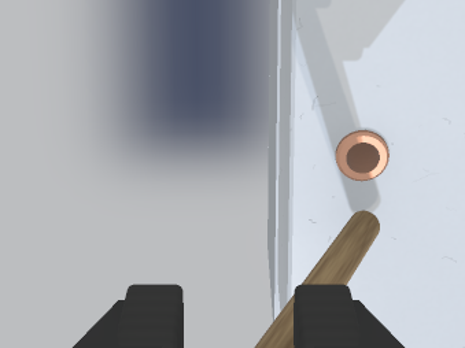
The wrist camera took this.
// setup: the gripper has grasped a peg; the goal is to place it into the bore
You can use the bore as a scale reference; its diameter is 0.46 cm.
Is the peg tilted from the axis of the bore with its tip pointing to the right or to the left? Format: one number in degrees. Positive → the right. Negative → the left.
16.4
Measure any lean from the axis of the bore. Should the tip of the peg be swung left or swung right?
It should be swung left.
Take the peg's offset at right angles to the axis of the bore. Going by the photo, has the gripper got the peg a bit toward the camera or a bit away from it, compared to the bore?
A bit away from the camera, 8.8 mm.
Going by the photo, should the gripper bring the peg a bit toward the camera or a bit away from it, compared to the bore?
A bit toward the camera, 8.8 mm.
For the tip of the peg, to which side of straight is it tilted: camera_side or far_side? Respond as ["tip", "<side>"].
["tip", "far_side"]
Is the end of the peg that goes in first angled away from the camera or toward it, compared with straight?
away
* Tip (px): (364, 225)
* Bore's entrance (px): (363, 158)
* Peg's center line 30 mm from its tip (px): (306, 311)
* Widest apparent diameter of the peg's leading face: 32 px
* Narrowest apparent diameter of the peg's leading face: 29 px
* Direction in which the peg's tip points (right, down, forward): [0.34, -0.11, 0.94]
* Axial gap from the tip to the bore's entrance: 2.2 mm
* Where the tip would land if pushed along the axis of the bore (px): (362, 218)
